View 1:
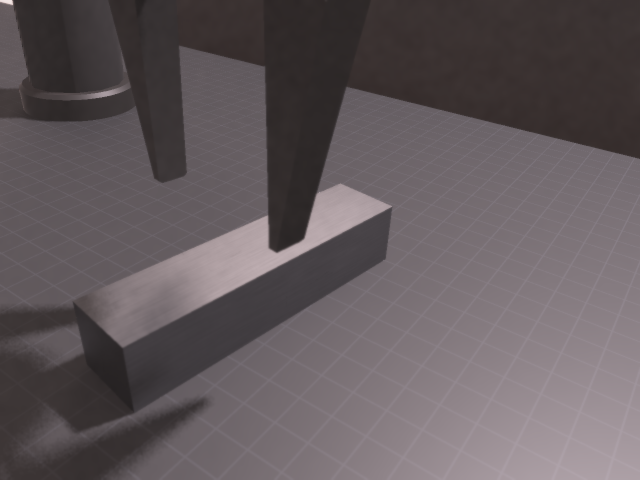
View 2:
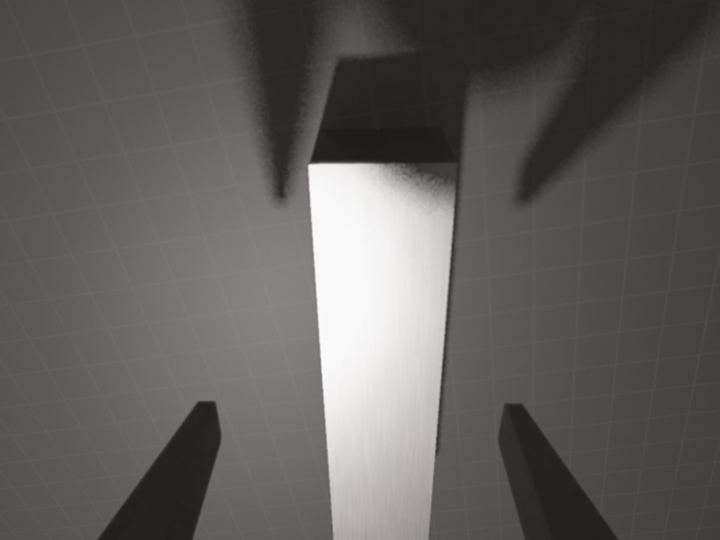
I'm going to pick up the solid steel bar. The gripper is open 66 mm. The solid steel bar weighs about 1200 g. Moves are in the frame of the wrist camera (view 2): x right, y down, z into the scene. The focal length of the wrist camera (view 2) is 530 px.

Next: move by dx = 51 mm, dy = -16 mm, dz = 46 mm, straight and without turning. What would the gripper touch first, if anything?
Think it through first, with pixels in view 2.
Path of the gripper's tip: [359, 419] to [519, 329]
Height above the table: 60 mm to 12 mm
After 42 mm, a finger hits the solid steel bar at [350, 372].
Answer: The solid steel bar
